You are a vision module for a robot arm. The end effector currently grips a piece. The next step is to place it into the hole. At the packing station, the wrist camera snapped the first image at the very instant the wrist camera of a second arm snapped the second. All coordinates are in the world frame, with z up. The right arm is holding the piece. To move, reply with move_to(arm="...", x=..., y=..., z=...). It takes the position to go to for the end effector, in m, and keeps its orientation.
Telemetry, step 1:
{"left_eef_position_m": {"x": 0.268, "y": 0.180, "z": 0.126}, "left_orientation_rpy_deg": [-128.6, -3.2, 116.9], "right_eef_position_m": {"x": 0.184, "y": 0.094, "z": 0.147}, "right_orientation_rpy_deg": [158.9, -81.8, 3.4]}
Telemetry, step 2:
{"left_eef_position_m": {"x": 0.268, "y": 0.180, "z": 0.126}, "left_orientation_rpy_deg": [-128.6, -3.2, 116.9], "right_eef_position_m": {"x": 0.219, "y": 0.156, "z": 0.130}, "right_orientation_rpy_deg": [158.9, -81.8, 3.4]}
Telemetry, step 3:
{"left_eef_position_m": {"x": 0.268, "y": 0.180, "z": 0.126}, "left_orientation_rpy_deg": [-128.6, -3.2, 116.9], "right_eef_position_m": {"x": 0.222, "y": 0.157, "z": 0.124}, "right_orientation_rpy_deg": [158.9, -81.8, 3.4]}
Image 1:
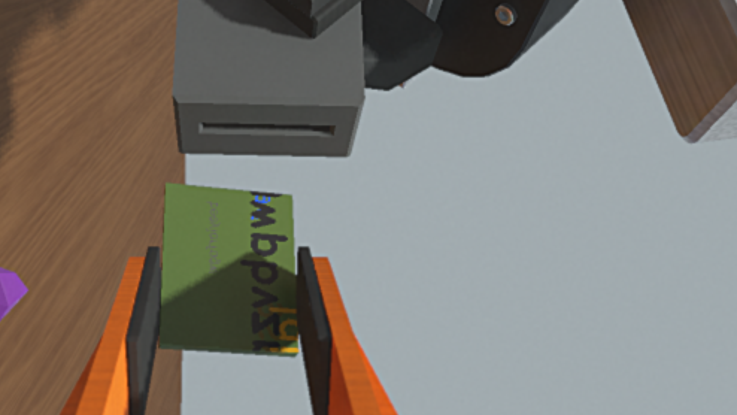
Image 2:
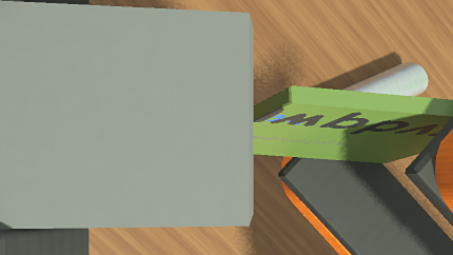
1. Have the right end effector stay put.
move_to(arm="right", x=0.222, y=0.157, z=0.124)
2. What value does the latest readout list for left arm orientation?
[-128.6, -3.2, 116.9]
